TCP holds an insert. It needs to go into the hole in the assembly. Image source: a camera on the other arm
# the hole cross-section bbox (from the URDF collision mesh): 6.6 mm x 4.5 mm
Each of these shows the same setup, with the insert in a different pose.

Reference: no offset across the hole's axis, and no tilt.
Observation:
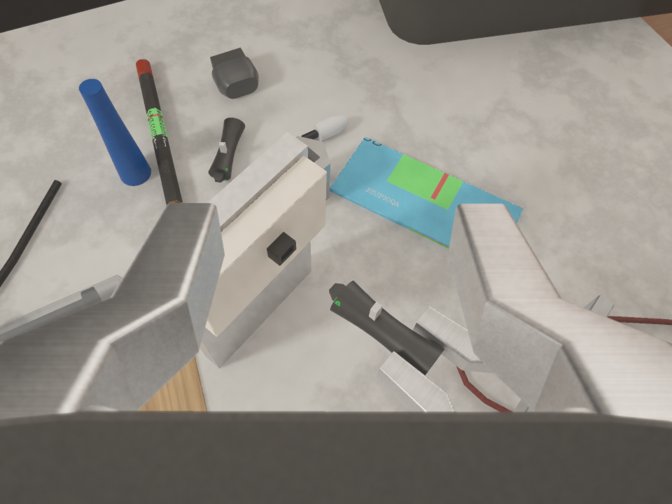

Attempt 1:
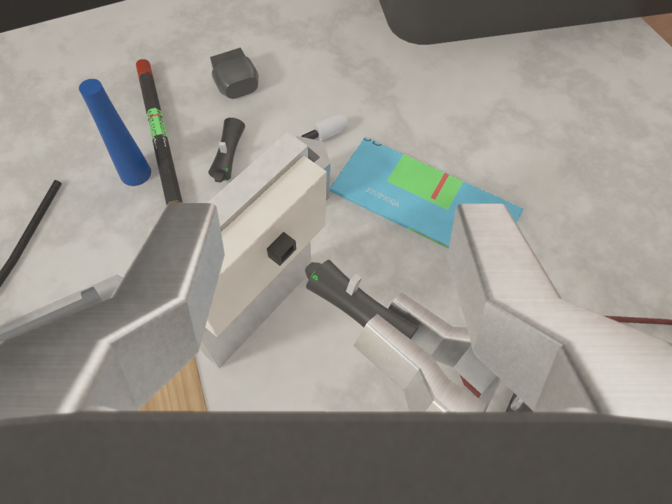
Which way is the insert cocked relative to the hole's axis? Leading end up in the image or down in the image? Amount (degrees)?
0°

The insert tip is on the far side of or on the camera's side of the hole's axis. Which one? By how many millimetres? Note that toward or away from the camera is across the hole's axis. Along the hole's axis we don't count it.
2.3 mm to the camera's side

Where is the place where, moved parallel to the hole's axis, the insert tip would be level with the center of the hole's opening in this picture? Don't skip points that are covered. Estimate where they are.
(287, 250)

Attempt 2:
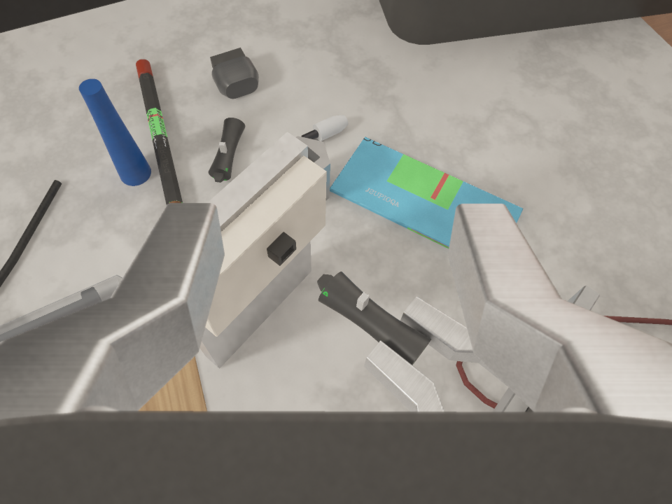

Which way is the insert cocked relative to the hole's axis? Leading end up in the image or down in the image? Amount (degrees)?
0°

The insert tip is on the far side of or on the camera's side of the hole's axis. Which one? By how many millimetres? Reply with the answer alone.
0.2 mm to the camera's side

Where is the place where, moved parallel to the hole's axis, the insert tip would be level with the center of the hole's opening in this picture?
(287, 253)

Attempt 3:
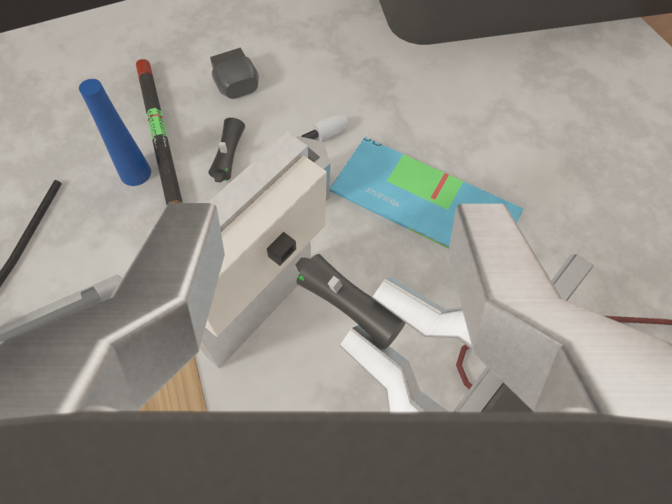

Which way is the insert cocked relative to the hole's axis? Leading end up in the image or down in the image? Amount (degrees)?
1° down

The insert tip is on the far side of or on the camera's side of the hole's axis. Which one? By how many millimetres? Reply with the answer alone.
0.0 mm

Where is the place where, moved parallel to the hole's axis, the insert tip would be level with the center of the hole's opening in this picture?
(287, 253)

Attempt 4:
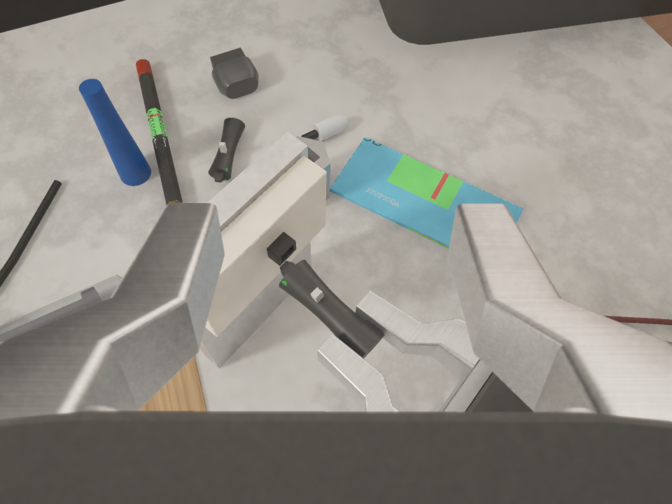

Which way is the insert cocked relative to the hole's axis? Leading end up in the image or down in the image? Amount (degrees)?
6° up

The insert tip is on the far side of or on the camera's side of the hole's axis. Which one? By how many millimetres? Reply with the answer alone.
1.3 mm to the camera's side

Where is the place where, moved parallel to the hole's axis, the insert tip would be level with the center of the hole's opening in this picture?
(279, 261)

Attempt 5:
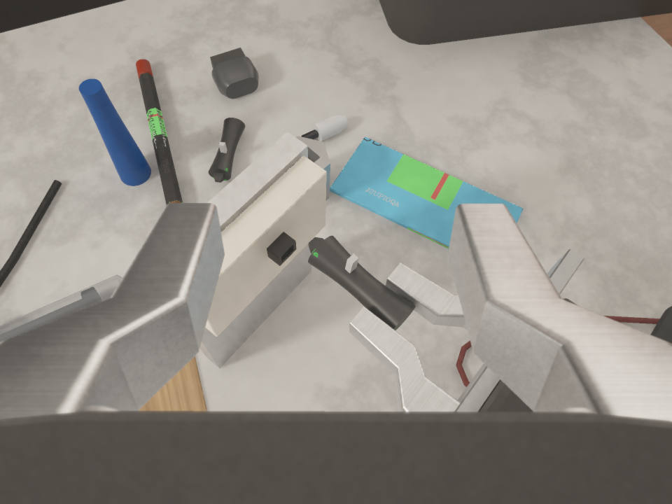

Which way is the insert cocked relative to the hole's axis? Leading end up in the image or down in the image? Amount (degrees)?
4° up

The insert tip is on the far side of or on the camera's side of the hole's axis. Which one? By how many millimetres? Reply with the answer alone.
0.0 mm

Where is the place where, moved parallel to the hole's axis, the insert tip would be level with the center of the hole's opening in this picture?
(302, 234)

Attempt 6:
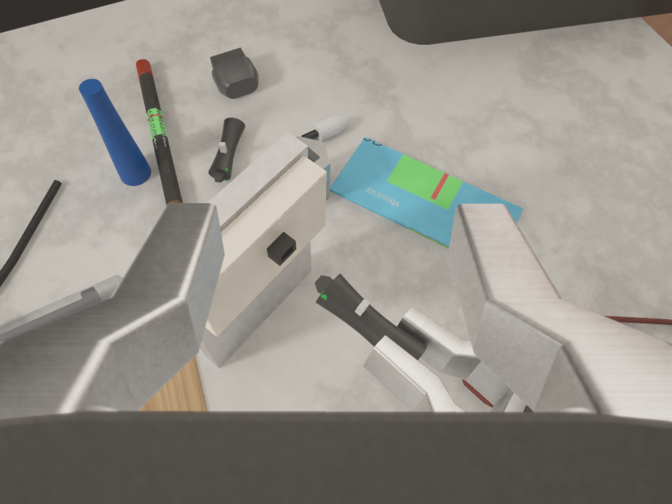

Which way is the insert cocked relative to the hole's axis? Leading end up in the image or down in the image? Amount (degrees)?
3° up

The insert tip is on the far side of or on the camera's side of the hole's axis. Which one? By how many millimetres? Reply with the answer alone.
3.1 mm to the camera's side

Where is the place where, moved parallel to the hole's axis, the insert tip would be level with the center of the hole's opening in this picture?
(284, 253)

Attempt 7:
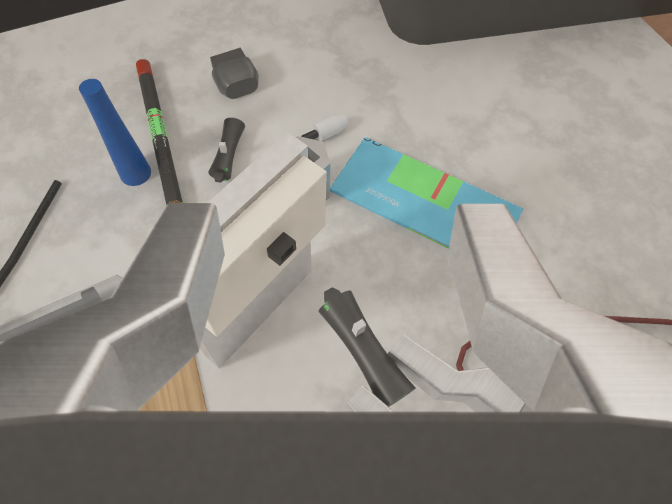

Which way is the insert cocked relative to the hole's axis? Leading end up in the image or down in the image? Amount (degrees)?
18° up

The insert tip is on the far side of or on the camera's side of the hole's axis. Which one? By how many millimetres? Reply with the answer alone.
2.9 mm to the camera's side

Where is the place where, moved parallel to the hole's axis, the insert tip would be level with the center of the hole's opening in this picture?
(282, 255)
